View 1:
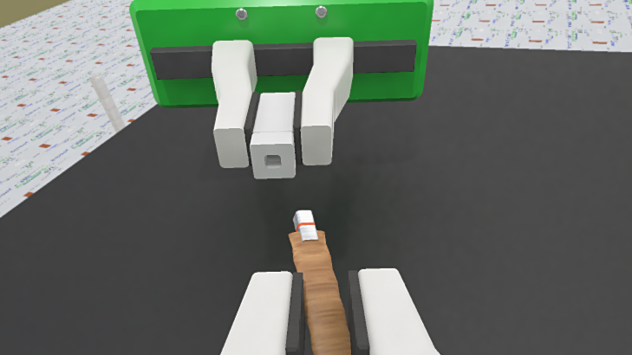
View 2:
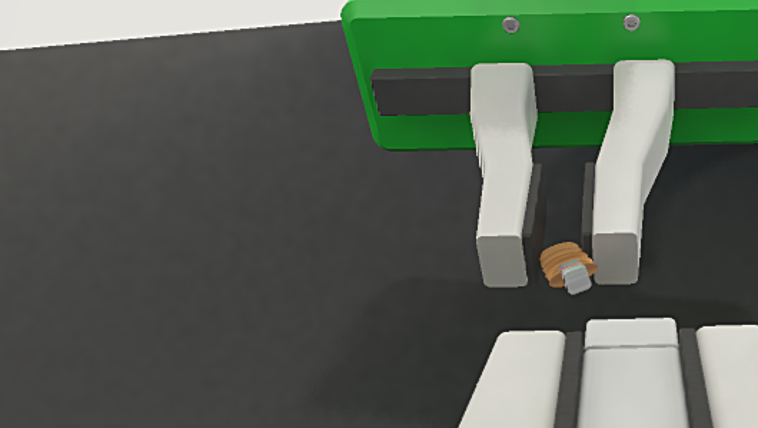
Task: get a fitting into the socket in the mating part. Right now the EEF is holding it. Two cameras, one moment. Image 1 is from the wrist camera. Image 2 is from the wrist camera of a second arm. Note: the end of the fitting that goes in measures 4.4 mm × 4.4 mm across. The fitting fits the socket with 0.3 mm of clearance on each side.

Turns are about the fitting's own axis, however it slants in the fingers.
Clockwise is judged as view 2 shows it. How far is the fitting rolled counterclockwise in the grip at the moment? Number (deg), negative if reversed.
17

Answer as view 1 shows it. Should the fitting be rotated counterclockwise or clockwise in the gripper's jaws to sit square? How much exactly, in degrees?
counterclockwise, 17°

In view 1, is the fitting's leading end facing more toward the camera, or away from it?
away

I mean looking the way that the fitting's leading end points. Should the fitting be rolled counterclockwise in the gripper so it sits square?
yes
